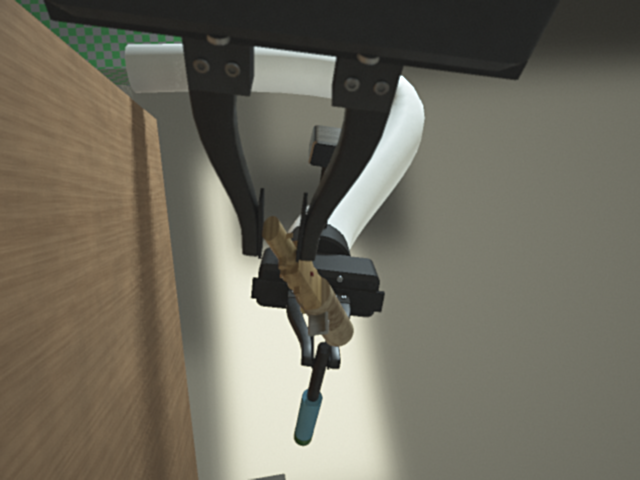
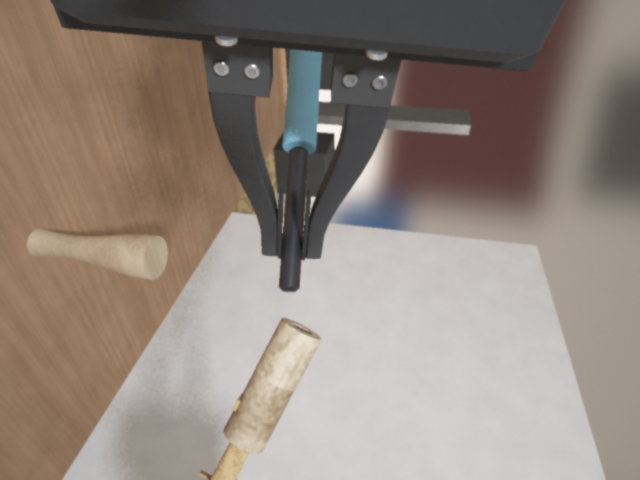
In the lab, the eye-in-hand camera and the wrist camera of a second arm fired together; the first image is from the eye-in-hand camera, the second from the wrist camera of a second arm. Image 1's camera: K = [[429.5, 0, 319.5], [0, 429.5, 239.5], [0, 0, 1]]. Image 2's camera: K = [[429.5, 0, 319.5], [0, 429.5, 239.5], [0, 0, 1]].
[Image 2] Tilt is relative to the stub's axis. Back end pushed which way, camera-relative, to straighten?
Toward the camera.

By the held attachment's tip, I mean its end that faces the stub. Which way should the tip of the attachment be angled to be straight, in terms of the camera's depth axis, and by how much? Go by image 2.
Away from the camera, 13°

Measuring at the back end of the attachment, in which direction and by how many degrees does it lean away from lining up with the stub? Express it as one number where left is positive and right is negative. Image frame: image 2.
+24°

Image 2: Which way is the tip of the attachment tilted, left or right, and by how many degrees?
Right, 24 degrees

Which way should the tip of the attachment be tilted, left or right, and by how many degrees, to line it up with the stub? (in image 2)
Left, 24 degrees

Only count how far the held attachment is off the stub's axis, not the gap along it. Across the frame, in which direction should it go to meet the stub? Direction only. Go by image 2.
left

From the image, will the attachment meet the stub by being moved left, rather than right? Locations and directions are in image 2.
Yes
